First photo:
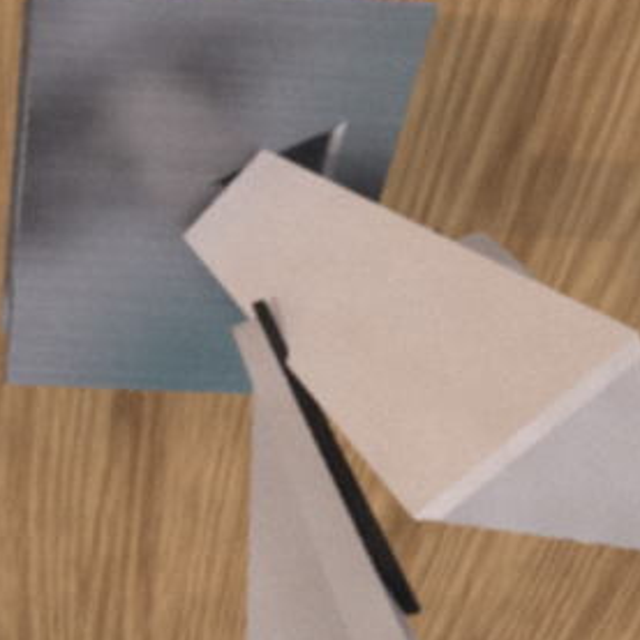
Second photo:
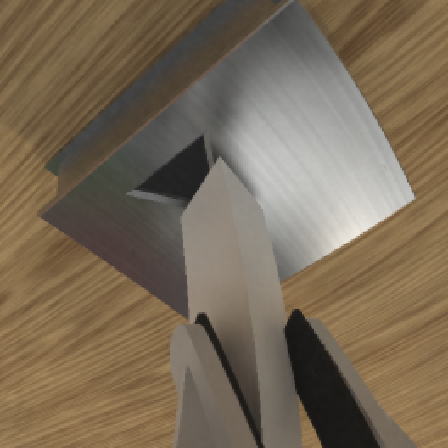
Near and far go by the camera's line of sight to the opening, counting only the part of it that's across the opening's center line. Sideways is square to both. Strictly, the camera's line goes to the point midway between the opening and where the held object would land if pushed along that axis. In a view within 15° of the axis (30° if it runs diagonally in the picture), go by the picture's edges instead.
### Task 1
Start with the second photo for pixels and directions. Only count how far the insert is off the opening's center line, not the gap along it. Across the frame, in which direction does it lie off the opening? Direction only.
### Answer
right
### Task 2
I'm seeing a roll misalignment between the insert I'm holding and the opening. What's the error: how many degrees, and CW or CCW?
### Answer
26° CCW
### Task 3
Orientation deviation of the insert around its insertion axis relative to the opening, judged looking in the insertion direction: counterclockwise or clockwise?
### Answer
counterclockwise
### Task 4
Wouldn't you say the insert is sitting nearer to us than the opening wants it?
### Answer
No
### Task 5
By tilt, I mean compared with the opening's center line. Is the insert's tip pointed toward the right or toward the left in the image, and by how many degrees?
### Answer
Toward the right, 3°
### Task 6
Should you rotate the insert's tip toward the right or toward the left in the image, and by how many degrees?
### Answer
Toward the left, 3°
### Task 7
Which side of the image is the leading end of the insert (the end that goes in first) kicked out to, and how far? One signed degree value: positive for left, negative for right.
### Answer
-3°
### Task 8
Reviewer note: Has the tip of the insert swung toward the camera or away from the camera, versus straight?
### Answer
The tip has swung 5° toward the camera.
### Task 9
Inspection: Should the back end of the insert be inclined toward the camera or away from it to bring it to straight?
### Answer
The back end should be inclined 5° toward the camera.
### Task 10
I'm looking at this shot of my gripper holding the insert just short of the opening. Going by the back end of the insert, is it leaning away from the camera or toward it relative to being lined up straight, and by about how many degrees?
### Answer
Away from the camera, 5°
